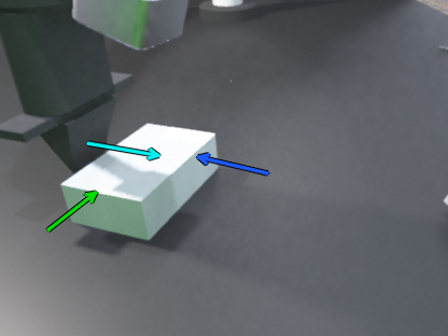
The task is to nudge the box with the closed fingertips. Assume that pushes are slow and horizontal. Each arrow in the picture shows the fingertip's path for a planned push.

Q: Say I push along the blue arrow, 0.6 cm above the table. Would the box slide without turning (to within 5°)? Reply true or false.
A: false
